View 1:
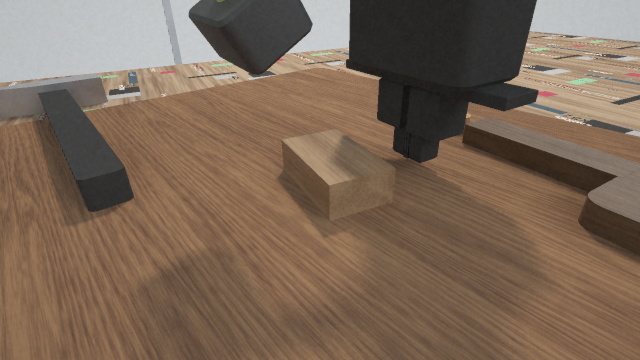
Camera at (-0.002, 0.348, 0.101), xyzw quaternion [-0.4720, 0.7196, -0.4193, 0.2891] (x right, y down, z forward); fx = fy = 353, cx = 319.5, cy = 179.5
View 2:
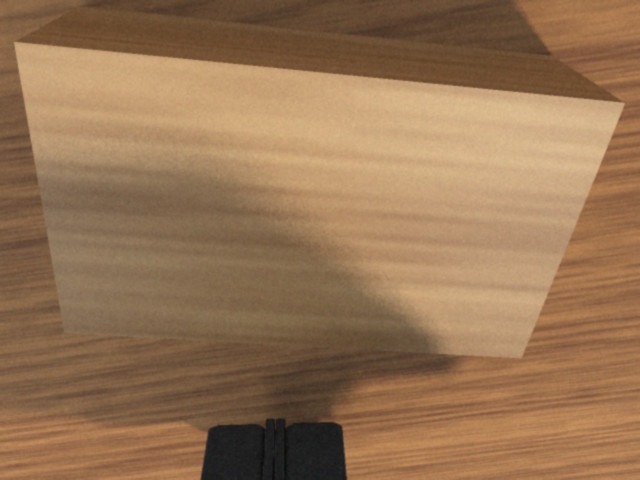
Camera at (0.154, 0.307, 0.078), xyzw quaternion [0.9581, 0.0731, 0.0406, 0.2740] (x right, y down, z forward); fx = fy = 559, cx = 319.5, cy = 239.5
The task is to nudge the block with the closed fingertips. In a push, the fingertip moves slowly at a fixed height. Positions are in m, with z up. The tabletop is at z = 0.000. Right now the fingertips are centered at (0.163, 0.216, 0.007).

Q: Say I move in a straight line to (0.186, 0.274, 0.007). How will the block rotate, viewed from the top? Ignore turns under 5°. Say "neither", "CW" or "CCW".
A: CCW

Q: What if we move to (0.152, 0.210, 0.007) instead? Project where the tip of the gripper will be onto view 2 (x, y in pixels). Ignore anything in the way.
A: (214, 458)
